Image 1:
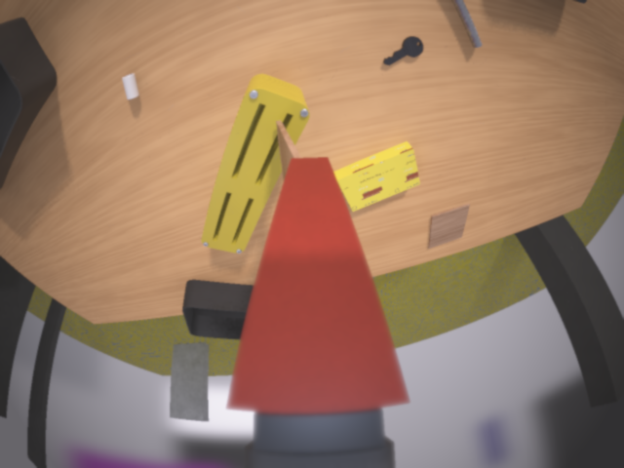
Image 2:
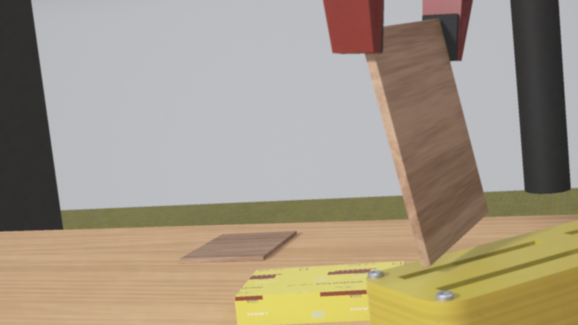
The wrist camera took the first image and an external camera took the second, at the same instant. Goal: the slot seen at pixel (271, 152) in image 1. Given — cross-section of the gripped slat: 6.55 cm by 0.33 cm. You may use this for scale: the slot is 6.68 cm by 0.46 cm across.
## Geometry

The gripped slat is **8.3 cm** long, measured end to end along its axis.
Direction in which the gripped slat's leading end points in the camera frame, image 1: [-0.26, -0.67, 0.69]

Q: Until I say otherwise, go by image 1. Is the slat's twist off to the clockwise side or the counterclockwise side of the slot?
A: counterclockwise

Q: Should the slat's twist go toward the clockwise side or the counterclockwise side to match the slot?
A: clockwise

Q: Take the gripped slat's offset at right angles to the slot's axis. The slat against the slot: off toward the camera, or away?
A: away

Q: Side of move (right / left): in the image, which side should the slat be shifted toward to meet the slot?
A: Left

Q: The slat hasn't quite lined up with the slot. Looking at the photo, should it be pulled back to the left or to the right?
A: It should be pulled back to the left.
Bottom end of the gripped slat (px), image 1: x=283, y=161
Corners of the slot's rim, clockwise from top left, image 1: x=287, y=112, x=293, y=115, x=259, y=185, x=254, y=184
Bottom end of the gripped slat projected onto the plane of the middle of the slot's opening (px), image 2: x=459, y=253
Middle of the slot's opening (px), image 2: x=474, y=258
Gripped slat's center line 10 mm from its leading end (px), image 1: x=285, y=168

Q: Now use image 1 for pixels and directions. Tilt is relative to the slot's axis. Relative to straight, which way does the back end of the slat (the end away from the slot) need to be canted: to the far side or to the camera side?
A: Far side

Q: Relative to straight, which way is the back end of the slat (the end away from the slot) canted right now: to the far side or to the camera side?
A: Camera side
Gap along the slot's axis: 6.4 mm

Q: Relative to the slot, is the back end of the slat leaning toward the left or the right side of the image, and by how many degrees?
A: Toward the right side, 8 degrees

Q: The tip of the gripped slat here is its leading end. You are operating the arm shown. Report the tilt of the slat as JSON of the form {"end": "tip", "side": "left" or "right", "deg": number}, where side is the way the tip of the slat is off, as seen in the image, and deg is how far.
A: {"end": "tip", "side": "left", "deg": 8}
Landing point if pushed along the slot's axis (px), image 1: x=282, y=157
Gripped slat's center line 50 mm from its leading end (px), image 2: x=425, y=110
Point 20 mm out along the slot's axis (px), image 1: x=272, y=166
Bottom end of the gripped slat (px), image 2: x=458, y=237
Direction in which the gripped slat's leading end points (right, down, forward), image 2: [0.27, 0.96, 0.08]
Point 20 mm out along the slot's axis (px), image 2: x=469, y=205
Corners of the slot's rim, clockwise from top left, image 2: x=396, y=277, x=534, y=240, x=544, y=242, x=405, y=279
